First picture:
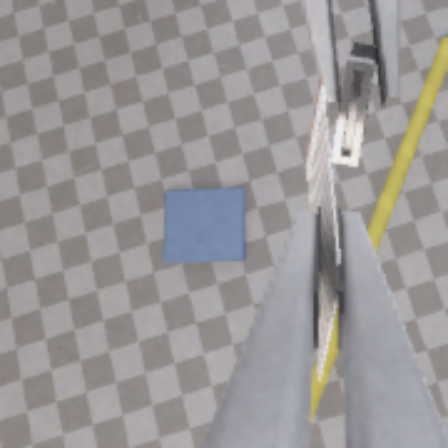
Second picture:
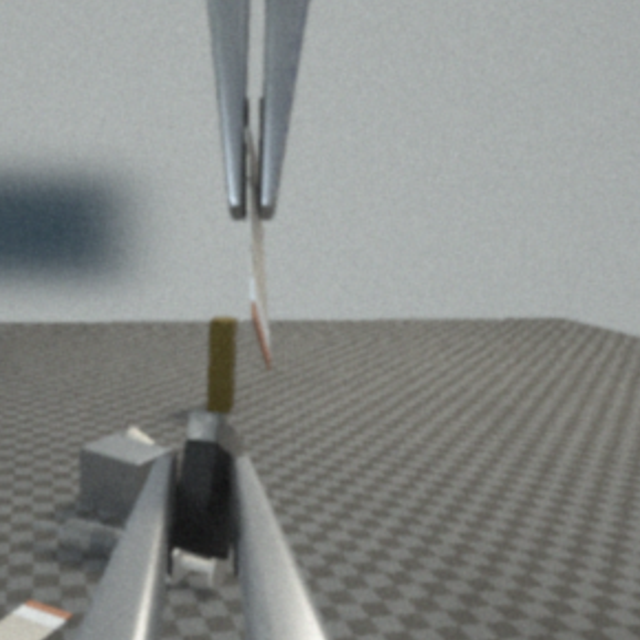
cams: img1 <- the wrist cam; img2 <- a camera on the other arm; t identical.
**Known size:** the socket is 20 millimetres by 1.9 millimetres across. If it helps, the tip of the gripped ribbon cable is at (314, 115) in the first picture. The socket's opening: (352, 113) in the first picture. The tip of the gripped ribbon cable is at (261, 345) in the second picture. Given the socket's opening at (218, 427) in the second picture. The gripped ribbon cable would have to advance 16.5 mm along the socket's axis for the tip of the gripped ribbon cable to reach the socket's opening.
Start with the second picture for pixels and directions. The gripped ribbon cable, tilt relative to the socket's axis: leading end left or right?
Right
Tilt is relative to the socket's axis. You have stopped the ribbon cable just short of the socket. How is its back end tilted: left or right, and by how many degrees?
Left, 7°
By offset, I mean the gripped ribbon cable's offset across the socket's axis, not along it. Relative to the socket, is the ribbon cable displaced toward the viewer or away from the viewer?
Toward the viewer
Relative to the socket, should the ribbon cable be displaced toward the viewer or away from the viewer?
Away from the viewer
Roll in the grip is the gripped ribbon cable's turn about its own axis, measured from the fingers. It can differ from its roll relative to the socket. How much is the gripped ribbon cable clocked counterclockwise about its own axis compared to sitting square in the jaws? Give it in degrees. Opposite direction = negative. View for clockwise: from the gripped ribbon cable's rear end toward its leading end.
-9
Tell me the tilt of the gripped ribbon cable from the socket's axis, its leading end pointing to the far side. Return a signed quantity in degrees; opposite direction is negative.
-17
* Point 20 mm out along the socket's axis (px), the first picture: (345, 138)
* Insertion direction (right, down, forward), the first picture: [0.14, -0.13, 0.98]
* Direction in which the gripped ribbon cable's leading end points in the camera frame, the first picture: [-0.01, -0.41, 0.91]
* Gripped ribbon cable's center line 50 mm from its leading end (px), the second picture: (254, 173)
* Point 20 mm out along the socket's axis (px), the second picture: (231, 331)
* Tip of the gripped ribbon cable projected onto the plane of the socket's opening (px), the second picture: (251, 427)
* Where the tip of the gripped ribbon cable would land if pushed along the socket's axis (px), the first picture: (322, 97)
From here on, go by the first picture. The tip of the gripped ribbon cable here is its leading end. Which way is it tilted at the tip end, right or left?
left
